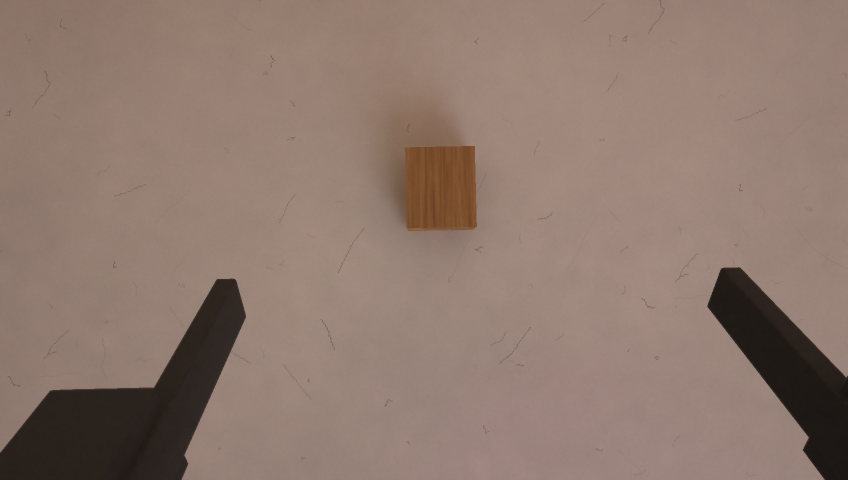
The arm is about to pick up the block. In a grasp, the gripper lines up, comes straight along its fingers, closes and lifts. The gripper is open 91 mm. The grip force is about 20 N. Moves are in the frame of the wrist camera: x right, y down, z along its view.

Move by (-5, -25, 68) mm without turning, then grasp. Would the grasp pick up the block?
Yes

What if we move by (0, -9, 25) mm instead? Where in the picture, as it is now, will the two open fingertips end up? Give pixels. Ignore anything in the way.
(280, 246) and (650, 237)

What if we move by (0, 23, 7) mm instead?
(255, 400) and (691, 391)

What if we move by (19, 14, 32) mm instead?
(362, 337) and (713, 329)

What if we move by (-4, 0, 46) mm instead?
(287, 277) and (603, 270)

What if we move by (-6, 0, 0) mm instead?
(209, 295) and (678, 285)

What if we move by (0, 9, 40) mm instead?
(296, 313) and (625, 305)

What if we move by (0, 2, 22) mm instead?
(274, 294) and (656, 285)
